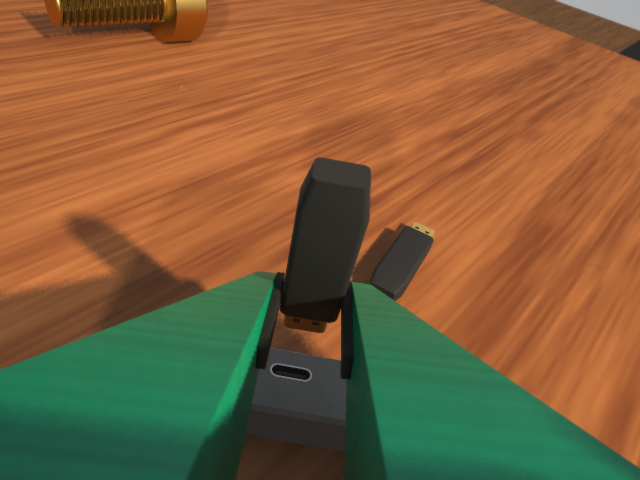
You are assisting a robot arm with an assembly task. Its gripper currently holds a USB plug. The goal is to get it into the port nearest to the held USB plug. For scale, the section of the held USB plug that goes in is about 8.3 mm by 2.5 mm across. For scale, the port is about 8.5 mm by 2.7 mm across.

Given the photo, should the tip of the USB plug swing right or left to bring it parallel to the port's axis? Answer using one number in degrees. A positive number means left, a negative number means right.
1

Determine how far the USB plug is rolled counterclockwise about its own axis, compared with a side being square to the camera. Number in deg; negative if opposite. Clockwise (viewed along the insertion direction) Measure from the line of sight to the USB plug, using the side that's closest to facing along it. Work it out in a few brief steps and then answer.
Across its tip, its midline runs from (283, 322) to (325, 329)
Square to the camera, that would run from (284, 320) to (325, 330)
So it's rolled about 5° counterclockwise
Answer: 5

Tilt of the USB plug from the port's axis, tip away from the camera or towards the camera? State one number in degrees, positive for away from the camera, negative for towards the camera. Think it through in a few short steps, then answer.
If it were straight, the USB plug would be seen about 42° from end-on
It's seen about 32° from end-on
Its tail end leans 42 - 32 = 10° towards the camera, so its tip points away from the camera
Answer: 10

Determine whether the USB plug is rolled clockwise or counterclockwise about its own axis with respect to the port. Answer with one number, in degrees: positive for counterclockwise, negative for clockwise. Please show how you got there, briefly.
Across its tip, its midline runs from (283, 322) to (325, 329)
Matched to the port, that would run from (283, 322) to (325, 329)
So it's rolled about 0°
Answer: 0

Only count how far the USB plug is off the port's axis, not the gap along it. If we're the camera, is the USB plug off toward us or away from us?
toward us
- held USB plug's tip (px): (304, 325)
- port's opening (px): (291, 372)
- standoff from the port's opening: 18.9 mm
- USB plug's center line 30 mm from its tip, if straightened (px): (338, 200)
